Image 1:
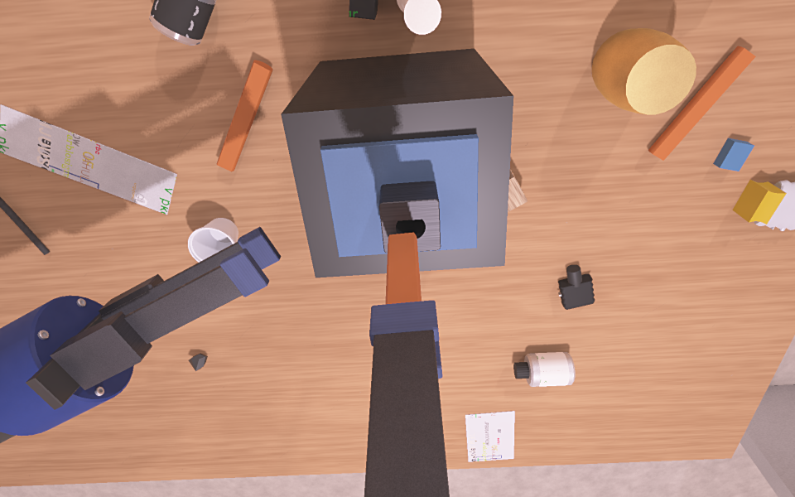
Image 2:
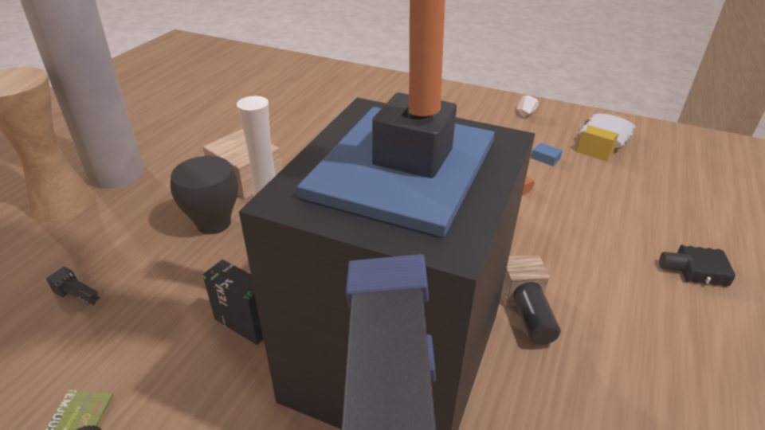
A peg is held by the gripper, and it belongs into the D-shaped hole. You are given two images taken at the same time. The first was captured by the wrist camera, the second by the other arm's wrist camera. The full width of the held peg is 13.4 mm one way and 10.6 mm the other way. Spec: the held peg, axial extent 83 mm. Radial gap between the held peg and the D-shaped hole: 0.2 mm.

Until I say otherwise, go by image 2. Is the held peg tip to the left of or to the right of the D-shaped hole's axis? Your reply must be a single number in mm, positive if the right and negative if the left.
3

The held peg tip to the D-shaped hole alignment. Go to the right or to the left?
Left

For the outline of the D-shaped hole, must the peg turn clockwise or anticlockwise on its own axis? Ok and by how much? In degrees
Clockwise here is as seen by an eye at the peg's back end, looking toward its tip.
Clockwise, 2°

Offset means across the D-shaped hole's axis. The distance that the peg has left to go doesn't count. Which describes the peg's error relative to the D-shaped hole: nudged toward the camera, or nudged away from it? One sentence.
It's nudged toward the camera.

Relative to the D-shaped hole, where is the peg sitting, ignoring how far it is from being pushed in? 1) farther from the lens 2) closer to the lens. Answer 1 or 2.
2

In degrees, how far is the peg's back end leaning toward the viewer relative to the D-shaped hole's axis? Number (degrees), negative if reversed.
-1

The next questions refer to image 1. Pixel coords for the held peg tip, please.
(402, 240)

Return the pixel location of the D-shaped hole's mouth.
(410, 227)

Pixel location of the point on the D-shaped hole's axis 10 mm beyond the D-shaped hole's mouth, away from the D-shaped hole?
(411, 238)

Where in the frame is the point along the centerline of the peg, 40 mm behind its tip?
(403, 291)

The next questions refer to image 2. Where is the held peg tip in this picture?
(422, 107)

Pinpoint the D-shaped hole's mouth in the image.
(415, 111)

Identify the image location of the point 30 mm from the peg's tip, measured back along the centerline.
(424, 29)

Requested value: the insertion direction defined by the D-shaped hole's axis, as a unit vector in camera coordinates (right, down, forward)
[-0.01, 0.79, 0.62]

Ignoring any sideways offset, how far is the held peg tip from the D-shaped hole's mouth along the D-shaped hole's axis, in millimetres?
4 mm

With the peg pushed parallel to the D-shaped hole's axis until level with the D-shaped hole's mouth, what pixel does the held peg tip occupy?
(422, 117)

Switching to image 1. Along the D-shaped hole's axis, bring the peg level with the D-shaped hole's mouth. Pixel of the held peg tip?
(402, 236)
